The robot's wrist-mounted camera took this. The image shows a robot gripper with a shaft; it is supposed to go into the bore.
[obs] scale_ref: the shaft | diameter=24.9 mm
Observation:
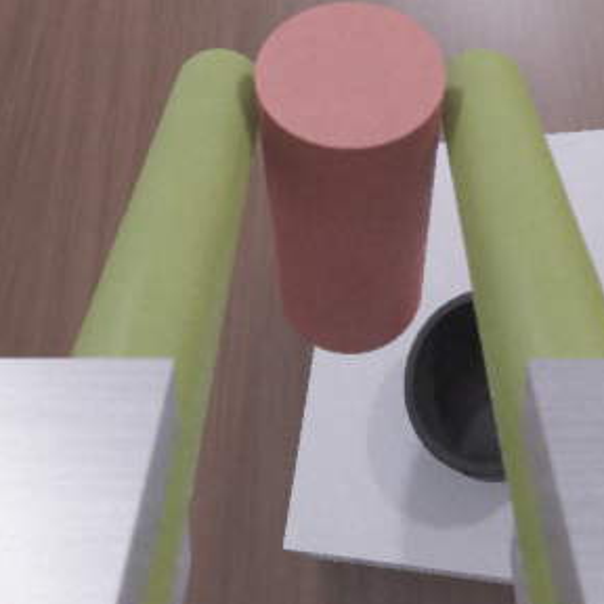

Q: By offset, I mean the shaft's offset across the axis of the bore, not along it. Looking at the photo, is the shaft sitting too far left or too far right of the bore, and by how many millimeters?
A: Too far left, 16 mm
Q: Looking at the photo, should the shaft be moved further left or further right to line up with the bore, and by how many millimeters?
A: Further right, 16 mm
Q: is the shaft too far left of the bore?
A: yes
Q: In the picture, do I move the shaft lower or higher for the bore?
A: Move it lower in the picture.
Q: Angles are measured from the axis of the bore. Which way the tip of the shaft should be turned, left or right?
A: It should be turned to the right.
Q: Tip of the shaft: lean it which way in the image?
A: Right
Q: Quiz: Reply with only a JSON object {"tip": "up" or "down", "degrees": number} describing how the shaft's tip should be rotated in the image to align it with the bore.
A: {"tip": "up", "degrees": 7.2}
